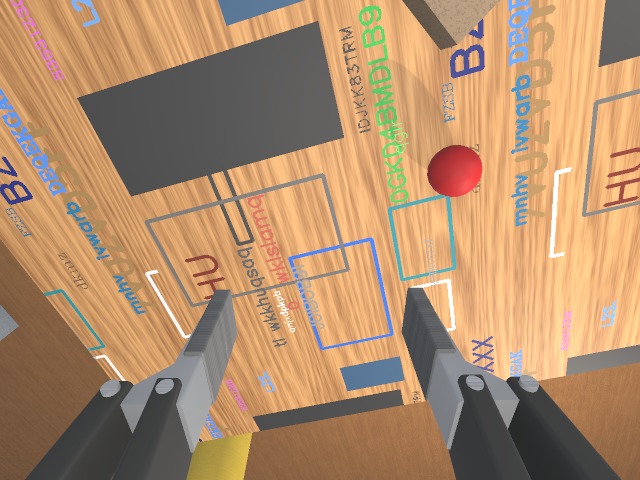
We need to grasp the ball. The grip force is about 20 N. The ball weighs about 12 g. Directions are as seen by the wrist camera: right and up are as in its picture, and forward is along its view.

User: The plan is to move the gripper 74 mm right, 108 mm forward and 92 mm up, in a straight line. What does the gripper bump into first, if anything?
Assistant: The ball
